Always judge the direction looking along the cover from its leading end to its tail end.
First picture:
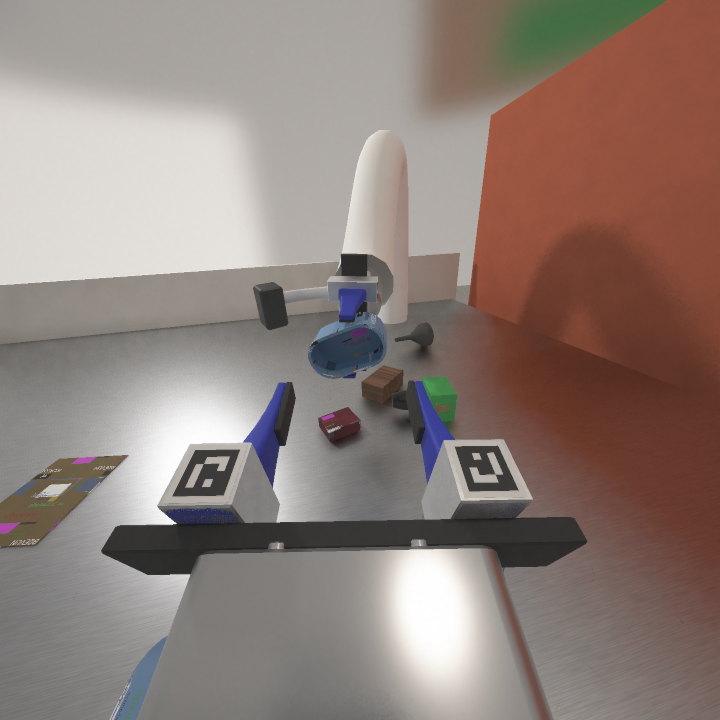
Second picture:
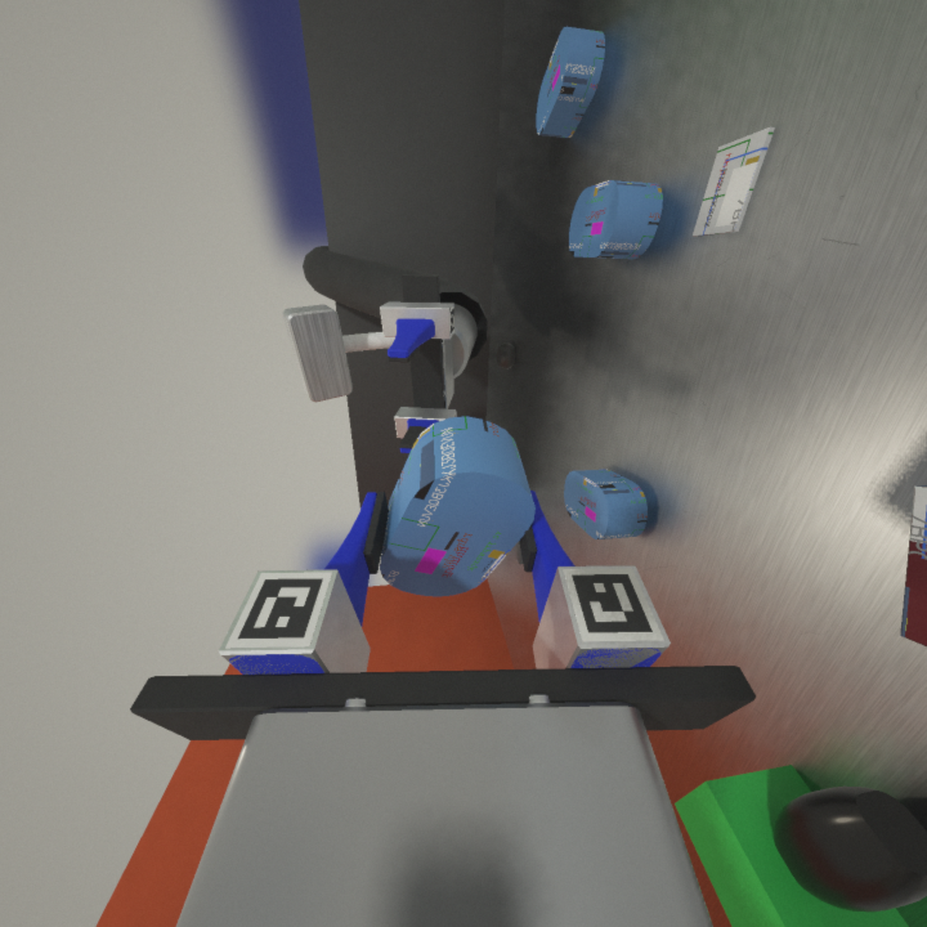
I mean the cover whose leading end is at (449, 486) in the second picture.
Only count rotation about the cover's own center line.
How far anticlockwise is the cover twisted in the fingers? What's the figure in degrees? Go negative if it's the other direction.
24
